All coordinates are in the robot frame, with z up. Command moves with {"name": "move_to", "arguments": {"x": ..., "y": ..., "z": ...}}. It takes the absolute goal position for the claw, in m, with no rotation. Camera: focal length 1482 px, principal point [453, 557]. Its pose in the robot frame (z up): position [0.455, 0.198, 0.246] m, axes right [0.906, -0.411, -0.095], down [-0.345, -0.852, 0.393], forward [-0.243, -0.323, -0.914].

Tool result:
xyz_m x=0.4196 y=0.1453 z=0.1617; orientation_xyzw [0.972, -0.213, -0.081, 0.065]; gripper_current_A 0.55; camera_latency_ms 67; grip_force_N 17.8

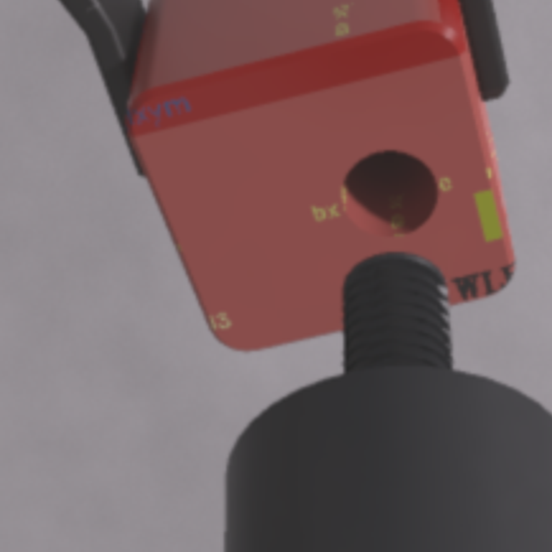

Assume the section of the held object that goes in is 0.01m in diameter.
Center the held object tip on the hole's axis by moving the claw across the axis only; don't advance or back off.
{"name": "move_to", "arguments": {"x": 0.4175, "y": 0.1401, "z": 0.1596}}

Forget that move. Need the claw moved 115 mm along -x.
{"name": "move_to", "arguments": {"x": 0.3046, "y": 0.1453, "z": 0.1617}}
